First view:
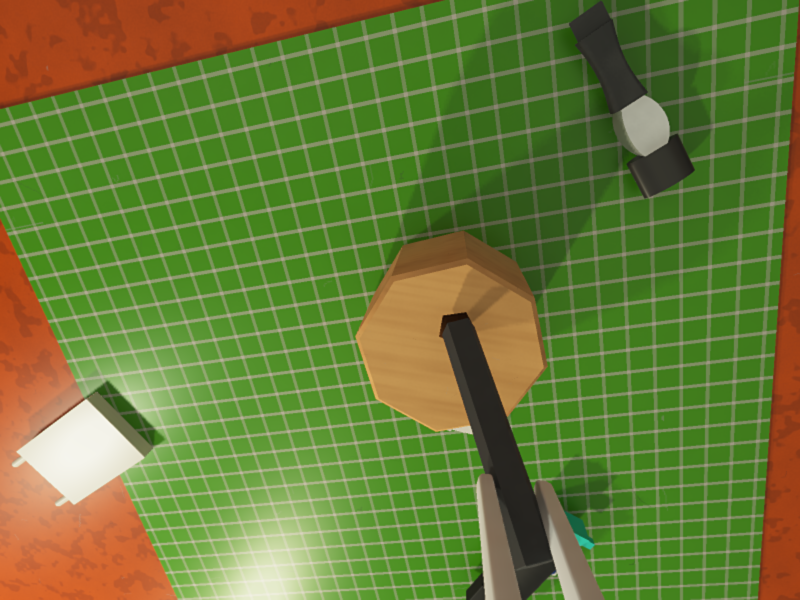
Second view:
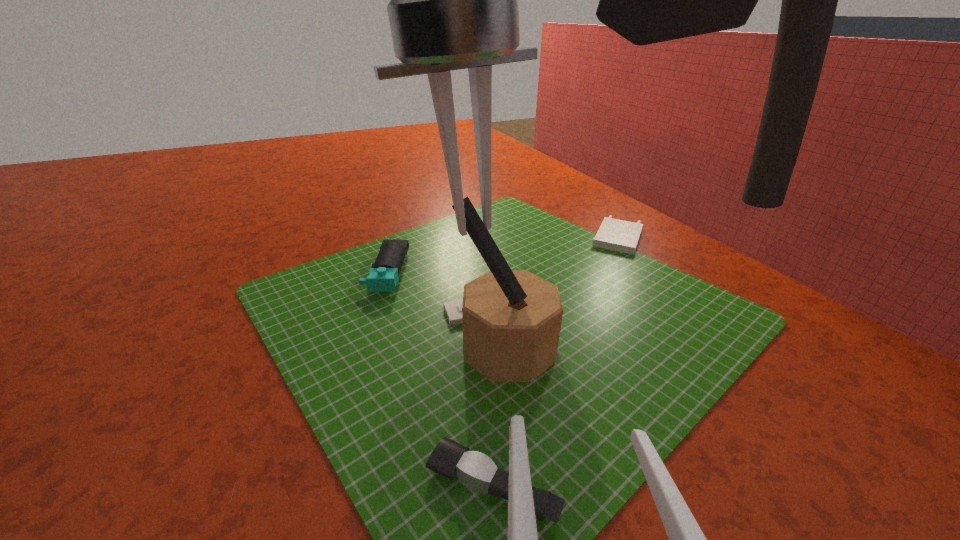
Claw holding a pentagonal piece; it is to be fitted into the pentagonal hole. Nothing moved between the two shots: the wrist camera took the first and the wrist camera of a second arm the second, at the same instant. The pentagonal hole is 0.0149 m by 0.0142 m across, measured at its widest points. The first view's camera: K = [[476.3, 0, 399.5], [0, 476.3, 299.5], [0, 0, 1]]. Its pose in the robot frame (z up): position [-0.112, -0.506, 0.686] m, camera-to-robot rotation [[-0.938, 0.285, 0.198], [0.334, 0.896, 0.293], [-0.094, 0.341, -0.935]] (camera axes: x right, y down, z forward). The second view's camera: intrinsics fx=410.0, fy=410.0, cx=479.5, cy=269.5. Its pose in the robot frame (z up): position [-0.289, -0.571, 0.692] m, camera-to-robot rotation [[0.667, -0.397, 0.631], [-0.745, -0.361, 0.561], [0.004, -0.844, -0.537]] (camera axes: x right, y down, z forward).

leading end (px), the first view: [457, 327]
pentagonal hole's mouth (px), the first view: [456, 328]
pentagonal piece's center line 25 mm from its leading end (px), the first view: [477, 386]
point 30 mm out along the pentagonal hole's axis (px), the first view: [458, 364]
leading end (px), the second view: [519, 300]
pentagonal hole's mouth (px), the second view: [517, 303]
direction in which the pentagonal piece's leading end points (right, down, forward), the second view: [0.51, 0.85, 0.12]
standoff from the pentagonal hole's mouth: 5 mm
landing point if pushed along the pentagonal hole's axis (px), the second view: [519, 305]
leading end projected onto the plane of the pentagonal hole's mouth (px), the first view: [457, 322]

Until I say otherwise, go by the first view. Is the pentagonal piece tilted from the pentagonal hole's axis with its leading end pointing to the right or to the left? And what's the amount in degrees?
left, 14 degrees

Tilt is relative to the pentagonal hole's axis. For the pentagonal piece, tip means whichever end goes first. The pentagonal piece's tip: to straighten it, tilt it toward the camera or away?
Away, by 37°.

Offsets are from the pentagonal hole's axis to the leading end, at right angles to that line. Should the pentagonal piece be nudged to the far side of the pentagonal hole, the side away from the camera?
Yes

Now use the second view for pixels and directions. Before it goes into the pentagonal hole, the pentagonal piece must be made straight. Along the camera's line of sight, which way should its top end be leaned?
Toward the camera
